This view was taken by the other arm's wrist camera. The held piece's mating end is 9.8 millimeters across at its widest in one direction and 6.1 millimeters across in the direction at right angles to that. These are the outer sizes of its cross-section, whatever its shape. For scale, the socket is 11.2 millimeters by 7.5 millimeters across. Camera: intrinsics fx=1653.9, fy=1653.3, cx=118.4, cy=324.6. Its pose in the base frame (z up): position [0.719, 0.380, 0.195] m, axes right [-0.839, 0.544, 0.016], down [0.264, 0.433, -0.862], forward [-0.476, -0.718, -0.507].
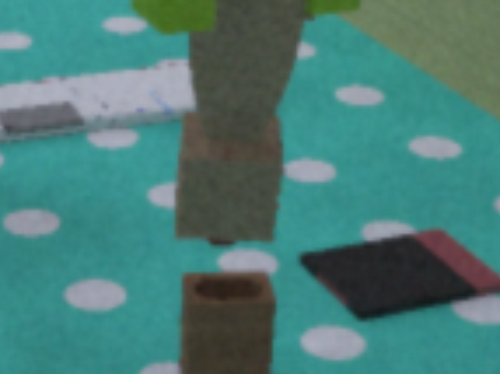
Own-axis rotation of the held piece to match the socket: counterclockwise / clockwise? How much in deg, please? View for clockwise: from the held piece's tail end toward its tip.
Counterclockwise, 5°
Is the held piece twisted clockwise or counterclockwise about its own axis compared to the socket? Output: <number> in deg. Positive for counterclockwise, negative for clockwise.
-5
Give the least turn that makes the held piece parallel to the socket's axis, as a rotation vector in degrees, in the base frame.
[16, -9, 0]
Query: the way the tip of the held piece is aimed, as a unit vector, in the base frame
[-0.15, -0.27, -0.95]
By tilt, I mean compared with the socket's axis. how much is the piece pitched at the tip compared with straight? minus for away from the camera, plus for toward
-18°
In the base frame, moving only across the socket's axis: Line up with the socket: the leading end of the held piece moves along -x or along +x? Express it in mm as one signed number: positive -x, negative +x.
2
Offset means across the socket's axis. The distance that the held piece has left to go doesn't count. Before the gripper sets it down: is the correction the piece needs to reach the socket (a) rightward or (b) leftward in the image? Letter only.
a
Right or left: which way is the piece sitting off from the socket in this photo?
left
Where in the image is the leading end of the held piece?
x=220, y=241
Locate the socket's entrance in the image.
x=228, y=287
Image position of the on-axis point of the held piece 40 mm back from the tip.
x=243, y=47
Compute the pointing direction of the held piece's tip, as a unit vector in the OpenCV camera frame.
[-0.04, 0.67, 0.75]
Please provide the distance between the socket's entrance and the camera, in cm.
27.6 cm
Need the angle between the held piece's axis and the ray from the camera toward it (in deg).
45°
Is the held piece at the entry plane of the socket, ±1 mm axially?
No
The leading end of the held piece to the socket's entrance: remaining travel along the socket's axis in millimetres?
9 mm
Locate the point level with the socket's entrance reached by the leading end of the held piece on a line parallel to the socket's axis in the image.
x=218, y=290
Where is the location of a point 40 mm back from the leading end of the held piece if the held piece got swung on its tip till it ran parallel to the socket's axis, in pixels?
x=233, y=6
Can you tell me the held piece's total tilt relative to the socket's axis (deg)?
18°
